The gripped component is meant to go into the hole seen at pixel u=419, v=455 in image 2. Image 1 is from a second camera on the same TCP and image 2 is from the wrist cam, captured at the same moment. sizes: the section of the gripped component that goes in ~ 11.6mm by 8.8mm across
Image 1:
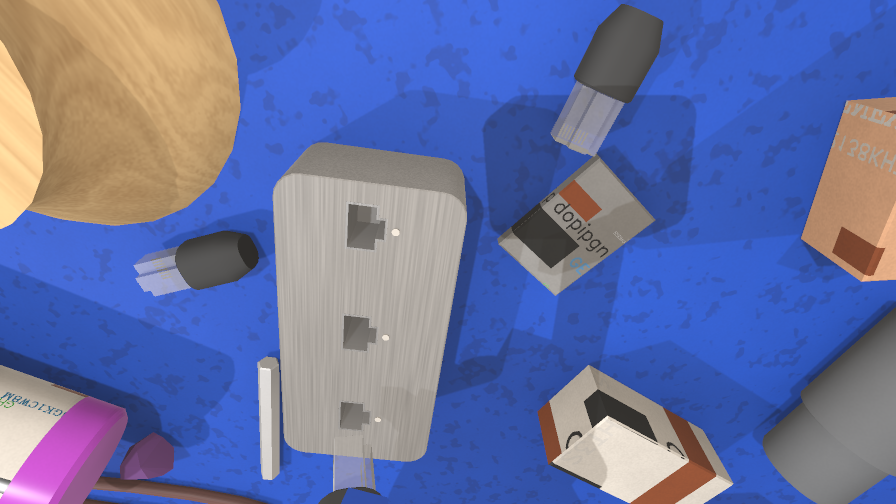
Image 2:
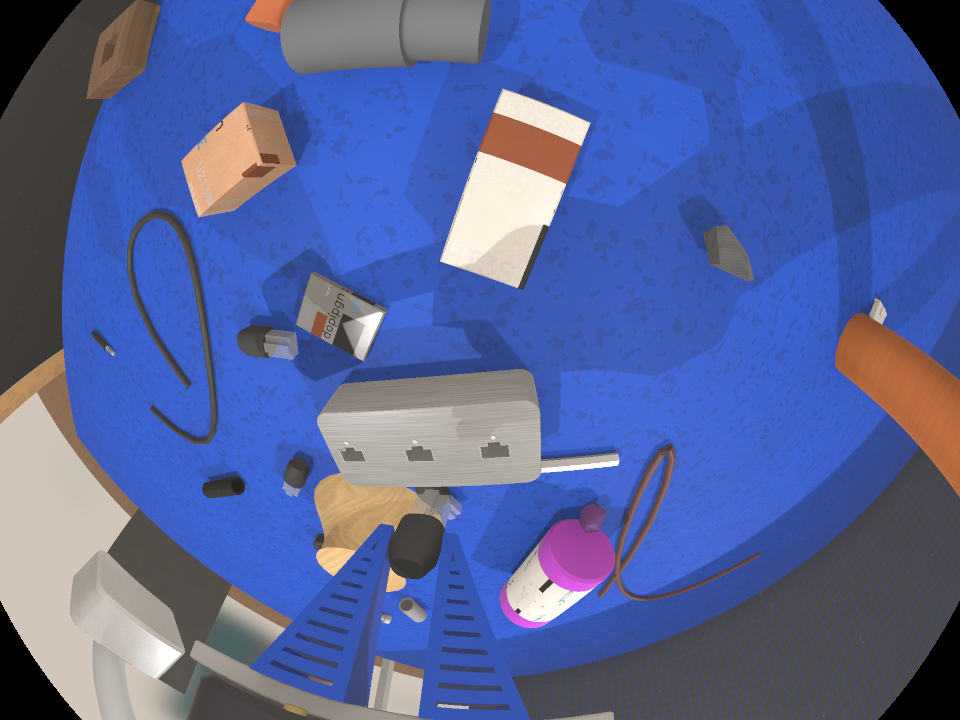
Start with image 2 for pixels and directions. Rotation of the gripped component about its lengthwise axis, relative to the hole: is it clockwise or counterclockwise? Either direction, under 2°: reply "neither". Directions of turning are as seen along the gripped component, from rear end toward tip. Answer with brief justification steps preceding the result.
Across its tip, its midline runs from [420, 500] to [450, 501]
Matched to the hole, that would run from [420, 500] to [450, 501]
So it's rolled about 0°
=> neither
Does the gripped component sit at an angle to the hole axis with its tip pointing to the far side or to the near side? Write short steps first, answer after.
If it were straight, the gripped component would be seen about 52° from end-on
It's seen about 43° from end-on
Its rear end leans 52 - 43 = 9° to the near side, so its tip points to the far side
=> Far side
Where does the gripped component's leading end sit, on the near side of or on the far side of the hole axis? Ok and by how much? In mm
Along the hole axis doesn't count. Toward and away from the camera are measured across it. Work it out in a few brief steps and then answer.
Image 2: tip at [434, 501], hole at [419, 455]
Image 1: tip at [347, 452], hole at [355, 333]
Let g be the gap along the axis, d the offset away from image 2's camera, and s the offset to the right in image 2
s ≈ 10.0 mm
In image 2 it looks 15.1 mm out along the axis: 0.71 g + 0.7 d - 0.03 s = 15.1
In image 1 it looks 5.6 mm across the axis (right is positive): -0.98 d - 0.21 s = 5.6
Solving: g = 29.4 mm, d = -7.9 mm
=> Near side, 7.9 mm
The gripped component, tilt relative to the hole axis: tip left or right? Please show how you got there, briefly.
Tip at [434, 501]
30 mm back along its center line: [410, 560]
If it were straight, that would be at [422, 572]
The difference has a component of 14.7 px left
At about 3.31 px/mm, that's 14.7 / 3.31 = 4.4 mm
Its rear end leans asin(4.4 / 30) = 8° that way, so its tip points right
=> Right
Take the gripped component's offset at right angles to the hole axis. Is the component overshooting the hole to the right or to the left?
right
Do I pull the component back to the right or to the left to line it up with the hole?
left
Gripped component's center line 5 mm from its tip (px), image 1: [348, 470]
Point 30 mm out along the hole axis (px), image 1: [332, 418]
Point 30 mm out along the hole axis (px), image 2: [405, 508]
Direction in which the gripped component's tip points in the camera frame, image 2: [0.14, -0.26, 0.95]
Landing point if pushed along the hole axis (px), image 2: [444, 448]
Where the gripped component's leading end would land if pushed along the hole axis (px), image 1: [366, 367]
